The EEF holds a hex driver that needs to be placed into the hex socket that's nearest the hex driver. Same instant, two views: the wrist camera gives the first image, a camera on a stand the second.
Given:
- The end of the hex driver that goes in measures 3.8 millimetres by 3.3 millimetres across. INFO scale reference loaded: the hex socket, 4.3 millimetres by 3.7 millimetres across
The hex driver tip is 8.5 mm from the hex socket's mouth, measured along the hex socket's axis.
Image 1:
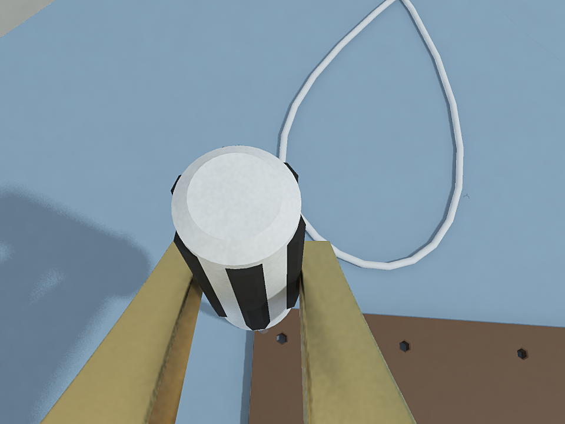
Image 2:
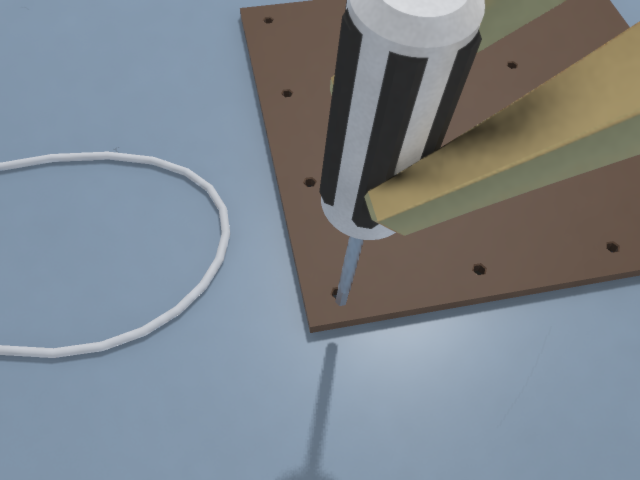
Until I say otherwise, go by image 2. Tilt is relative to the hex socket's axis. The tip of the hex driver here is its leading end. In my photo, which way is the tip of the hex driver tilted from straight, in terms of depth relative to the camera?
Away from the camera
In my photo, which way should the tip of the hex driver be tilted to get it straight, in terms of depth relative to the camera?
Toward the camera
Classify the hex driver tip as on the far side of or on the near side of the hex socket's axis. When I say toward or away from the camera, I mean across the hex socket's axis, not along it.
Near side
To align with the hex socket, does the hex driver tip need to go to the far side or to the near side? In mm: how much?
Far side, 7.8 mm
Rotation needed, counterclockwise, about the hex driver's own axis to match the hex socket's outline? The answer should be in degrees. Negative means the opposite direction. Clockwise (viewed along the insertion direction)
-2
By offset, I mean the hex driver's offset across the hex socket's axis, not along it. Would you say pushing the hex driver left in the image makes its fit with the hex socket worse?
No
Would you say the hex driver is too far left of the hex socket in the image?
No
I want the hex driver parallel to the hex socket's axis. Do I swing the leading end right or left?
Right
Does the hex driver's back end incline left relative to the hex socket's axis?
No
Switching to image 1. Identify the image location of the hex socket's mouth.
[281, 338]
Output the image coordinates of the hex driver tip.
[263, 329]
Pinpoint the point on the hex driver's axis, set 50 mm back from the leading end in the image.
[256, 297]
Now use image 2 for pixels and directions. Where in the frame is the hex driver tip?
[341, 301]
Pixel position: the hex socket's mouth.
[338, 293]
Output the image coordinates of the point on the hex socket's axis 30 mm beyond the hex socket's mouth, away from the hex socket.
[342, 239]
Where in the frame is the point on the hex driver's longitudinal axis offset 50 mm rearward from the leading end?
[361, 218]
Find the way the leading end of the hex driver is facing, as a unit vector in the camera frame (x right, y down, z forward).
[-0.07, 0.48, 0.88]
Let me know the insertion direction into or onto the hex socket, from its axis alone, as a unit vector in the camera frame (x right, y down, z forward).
[-0.02, 0.57, 0.82]
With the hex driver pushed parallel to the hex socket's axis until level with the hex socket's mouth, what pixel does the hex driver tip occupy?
[339, 314]
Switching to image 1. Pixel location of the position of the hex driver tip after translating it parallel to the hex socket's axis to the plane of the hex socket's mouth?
[261, 333]
